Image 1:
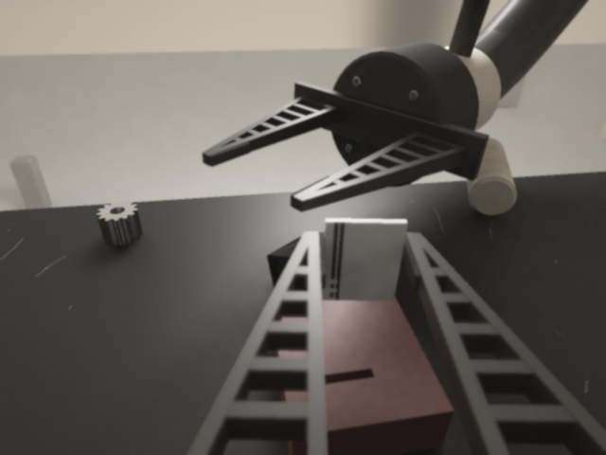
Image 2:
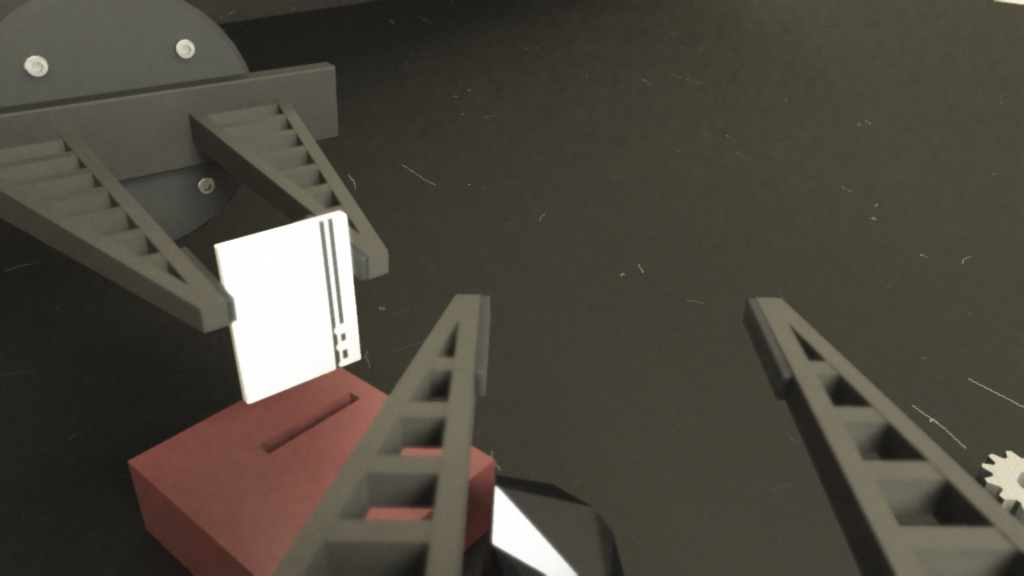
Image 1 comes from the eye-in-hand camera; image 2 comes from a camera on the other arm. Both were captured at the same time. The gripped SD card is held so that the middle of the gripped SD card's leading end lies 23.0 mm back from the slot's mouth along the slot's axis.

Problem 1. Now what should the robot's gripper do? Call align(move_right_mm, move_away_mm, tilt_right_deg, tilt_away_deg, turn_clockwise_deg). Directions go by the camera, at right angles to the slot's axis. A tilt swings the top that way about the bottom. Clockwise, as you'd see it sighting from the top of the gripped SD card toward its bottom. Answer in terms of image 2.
align(0.4, 15.3, 1, -3, -11)
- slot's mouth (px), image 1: (336, 377)
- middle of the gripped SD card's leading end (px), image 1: (357, 298)
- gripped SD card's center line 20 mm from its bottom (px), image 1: (362, 252)
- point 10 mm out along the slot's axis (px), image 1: (338, 357)
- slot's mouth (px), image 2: (311, 421)
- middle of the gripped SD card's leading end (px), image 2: (304, 378)
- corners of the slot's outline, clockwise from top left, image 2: (258, 446), (349, 392), (360, 398), (268, 453)
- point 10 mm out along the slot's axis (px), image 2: (307, 385)
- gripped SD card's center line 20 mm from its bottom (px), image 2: (291, 288)
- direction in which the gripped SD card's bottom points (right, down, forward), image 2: [0.00, 0.88, 0.47]
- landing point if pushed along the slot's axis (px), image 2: (315, 467)
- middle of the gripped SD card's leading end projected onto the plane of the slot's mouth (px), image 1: (352, 346)
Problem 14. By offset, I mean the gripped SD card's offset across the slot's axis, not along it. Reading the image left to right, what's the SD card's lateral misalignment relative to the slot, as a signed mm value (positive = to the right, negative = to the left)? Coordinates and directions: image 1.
+4.4 mm
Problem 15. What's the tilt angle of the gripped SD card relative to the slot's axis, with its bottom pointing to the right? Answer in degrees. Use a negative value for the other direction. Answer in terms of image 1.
-0.4
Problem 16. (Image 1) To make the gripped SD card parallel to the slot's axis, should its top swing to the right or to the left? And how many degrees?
left, 0.4°
